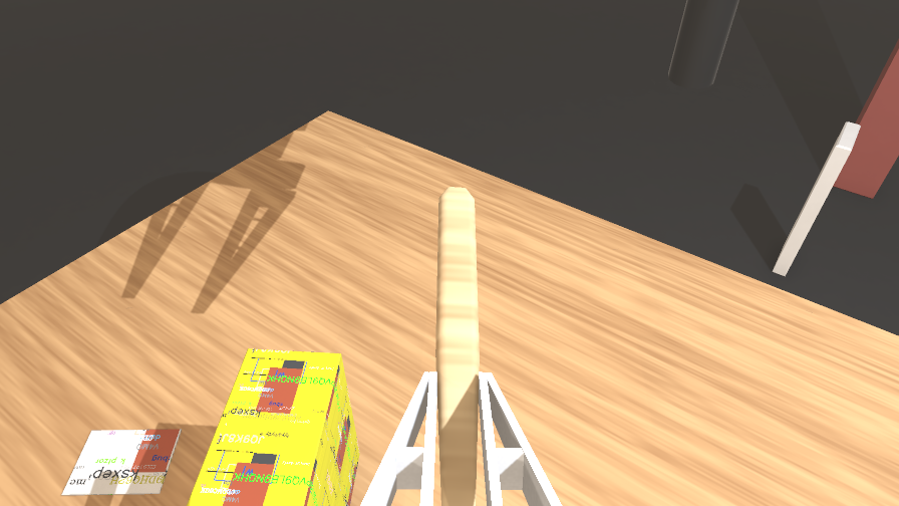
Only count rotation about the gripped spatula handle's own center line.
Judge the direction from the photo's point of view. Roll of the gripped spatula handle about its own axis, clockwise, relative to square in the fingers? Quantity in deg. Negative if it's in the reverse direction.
5.4

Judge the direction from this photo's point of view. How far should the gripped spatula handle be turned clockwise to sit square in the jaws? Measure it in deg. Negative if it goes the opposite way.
-5.4
